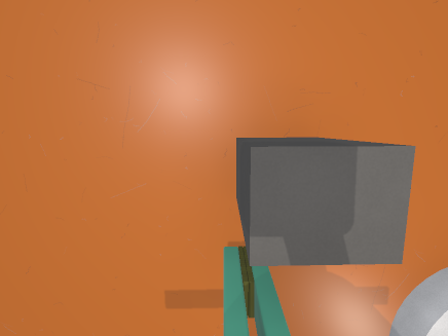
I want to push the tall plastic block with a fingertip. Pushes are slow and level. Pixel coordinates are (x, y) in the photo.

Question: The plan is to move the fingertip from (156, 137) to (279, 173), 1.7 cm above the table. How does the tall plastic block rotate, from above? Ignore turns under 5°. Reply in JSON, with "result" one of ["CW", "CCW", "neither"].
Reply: {"result": "neither"}
